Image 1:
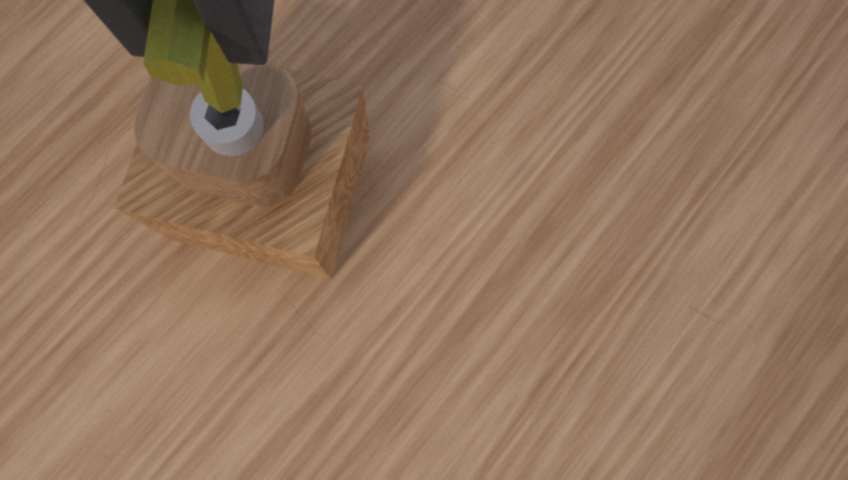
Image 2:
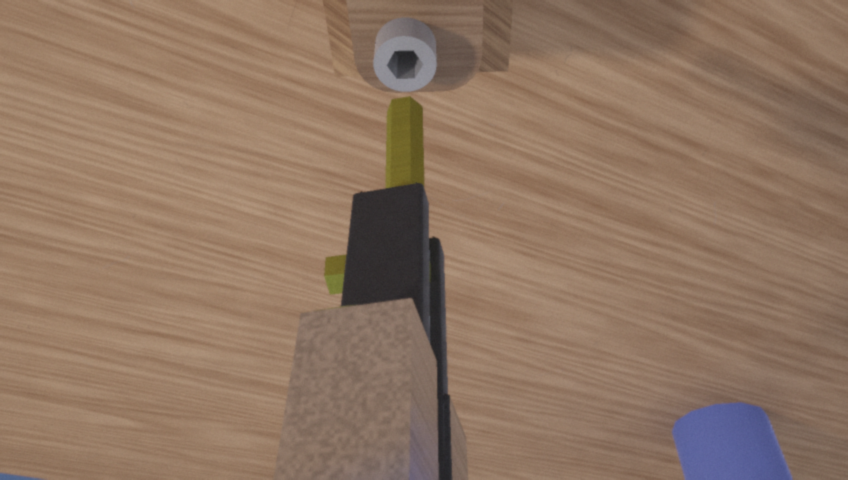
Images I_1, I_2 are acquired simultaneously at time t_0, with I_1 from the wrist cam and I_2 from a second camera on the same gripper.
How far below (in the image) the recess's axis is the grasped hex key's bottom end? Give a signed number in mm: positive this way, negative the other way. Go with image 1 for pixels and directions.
1
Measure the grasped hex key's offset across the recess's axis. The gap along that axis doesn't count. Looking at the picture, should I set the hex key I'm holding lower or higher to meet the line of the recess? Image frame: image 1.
higher
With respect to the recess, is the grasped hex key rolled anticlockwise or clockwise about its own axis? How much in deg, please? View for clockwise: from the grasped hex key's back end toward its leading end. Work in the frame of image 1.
10° anticlockwise
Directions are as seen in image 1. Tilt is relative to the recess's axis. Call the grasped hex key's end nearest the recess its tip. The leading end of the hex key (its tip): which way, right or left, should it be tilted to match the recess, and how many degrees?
Right, 9°
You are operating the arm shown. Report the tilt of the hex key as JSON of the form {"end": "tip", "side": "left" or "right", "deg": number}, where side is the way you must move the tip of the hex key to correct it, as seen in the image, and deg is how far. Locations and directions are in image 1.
{"end": "tip", "side": "right", "deg": 9}
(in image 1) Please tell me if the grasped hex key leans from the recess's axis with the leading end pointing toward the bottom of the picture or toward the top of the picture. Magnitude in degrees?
1° up
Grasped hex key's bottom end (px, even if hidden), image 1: (224, 95)
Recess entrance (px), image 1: (222, 112)
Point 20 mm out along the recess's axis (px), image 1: (194, 72)
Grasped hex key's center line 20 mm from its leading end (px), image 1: (210, 50)
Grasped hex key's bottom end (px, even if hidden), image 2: (404, 107)
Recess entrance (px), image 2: (404, 64)
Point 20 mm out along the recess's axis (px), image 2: (403, 116)
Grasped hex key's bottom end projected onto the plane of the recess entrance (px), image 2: (405, 78)
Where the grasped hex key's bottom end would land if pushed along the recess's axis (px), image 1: (238, 116)
